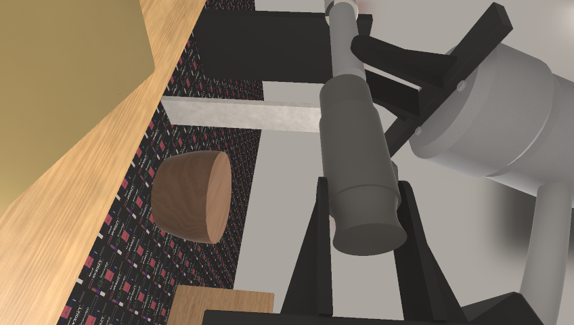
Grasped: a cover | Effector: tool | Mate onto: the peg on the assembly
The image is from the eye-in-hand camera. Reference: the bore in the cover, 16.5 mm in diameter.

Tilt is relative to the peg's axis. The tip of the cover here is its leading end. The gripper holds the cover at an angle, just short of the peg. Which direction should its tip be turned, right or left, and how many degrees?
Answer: Right, 3 degrees
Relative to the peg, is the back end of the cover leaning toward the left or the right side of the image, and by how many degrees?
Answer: Toward the right side, 3 degrees
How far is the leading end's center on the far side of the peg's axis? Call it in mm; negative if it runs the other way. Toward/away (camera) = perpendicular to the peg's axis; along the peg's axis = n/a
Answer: 1
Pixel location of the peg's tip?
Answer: (349, 81)
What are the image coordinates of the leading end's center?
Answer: (344, 94)
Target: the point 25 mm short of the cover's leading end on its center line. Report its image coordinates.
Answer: (350, 132)
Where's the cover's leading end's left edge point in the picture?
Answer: (319, 98)
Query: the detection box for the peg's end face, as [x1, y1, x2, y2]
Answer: [333, 67, 366, 94]
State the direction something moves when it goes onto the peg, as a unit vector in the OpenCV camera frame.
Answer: [0.05, -0.77, 0.63]
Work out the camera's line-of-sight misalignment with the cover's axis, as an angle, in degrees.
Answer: 40
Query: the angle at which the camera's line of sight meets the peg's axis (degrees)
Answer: 37
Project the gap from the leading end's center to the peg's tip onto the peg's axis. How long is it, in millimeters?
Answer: 9 mm
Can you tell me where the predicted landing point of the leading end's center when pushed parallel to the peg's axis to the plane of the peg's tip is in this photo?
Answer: (343, 83)
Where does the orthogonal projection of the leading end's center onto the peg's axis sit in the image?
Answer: (351, 92)
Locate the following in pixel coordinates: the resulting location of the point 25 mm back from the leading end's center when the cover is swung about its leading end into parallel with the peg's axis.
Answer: (347, 132)
